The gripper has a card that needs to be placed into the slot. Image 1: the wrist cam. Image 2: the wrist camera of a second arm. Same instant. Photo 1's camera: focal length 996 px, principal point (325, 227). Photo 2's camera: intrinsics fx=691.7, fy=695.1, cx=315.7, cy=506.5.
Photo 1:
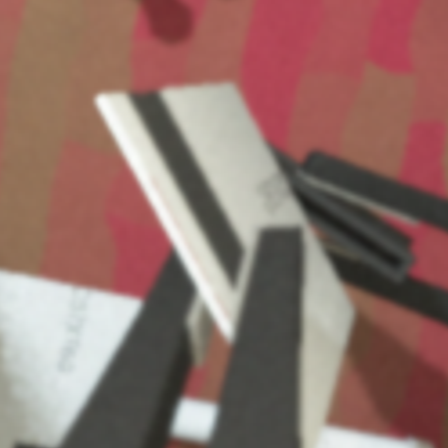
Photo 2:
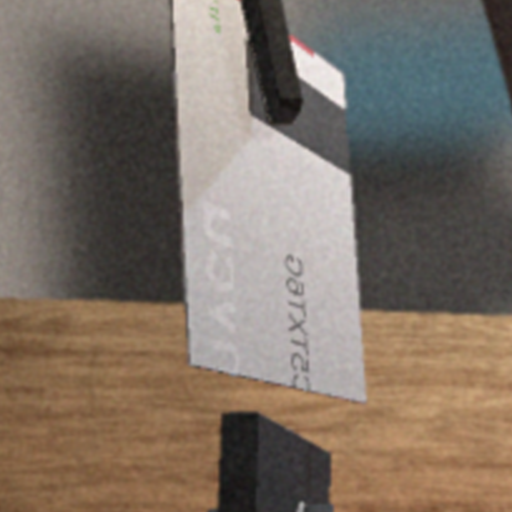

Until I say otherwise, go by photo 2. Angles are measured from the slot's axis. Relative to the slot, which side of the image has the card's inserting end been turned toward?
Right
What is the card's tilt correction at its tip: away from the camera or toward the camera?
The tip needs 3° away from the camera.
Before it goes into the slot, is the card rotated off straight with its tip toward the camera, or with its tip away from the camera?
It's rotated with its tip toward the camera.
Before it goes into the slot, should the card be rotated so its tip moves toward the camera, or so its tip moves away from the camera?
It should be rotated so its tip moves away from the camera.
